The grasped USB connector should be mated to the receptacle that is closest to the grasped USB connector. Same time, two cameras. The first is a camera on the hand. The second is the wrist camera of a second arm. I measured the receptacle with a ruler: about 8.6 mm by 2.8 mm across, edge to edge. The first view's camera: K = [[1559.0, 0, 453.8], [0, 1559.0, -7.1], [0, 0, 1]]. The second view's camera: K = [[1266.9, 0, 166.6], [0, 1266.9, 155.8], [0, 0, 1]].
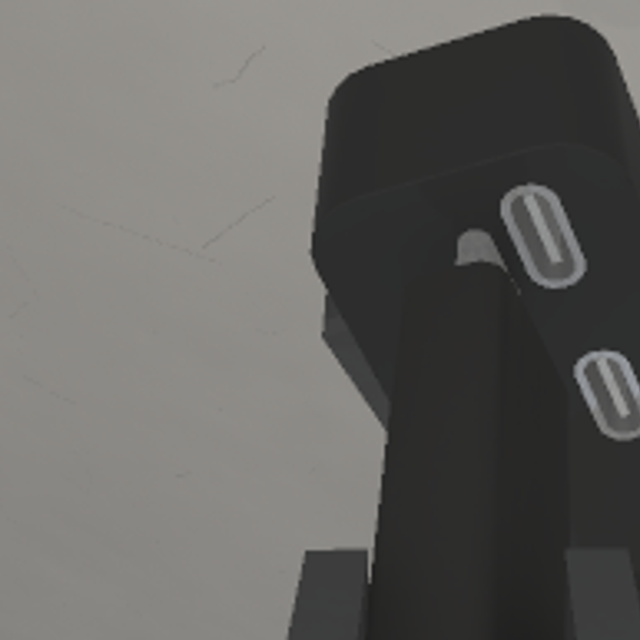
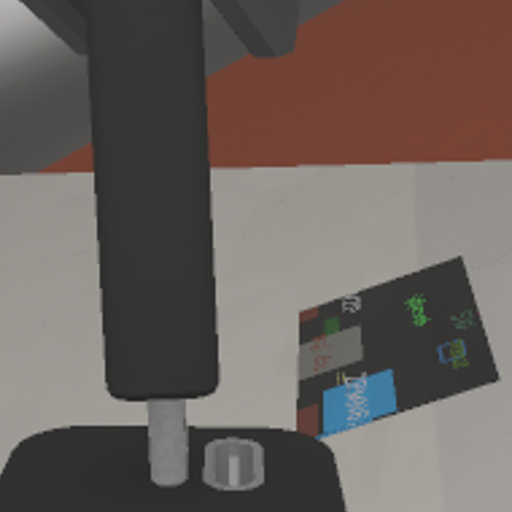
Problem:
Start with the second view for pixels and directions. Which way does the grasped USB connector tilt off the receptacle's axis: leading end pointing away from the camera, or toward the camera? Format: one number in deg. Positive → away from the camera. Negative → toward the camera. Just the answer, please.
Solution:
-1

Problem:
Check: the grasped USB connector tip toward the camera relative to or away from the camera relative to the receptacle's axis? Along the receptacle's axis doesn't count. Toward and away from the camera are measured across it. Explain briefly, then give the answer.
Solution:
The second view: leading end at (170, 466), receptacle at (233, 463)
The first view: leading end at (490, 269), receptacle at (543, 237)
Let g be the gap along the axis, d the offset away from the second view's camera, and s the offset to the right in the second view
s ≈ -4.5 mm
In the second view it looks -0.3 mm out along the axis: 0.93 g + 0.36 d + 0.01 s = -0.3
In the first view it looks 2.1 mm out along the axis: 0.67 g - 0.71 d - 0.22 s = 2.1
Solving: g = 0.2 mm, d = -1.3 mm
So: toward

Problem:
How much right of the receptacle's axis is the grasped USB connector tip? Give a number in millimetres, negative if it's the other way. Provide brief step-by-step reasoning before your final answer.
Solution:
Leading end at (170, 466), receptacle at (233, 463)
Gap along the axis ≈ 0.3 mm
Pushed straight in, it lands at (170, 470)
Its miss has a component of 63.4 px left
Scale that way ≈ 13.98 px/mm
Offset = 63.4 / 13.98 = 4.5 mm
So: -4.5
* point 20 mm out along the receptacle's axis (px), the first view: (558, 459)
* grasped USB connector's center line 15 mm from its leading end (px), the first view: (483, 431)
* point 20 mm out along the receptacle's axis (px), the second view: (233, 188)
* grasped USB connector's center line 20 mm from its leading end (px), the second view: (155, 187)
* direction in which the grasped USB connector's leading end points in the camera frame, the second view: [0.05, 0.99, 0.11]
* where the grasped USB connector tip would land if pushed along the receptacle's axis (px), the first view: (490, 267)

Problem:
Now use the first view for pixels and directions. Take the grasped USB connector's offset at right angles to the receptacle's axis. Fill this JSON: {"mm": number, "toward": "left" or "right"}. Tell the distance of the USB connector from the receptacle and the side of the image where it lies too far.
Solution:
{"mm": 3.9, "toward": "left"}

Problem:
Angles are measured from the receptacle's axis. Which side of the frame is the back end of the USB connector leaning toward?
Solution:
Left

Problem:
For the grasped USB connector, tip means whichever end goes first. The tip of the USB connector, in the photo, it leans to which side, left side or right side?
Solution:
right
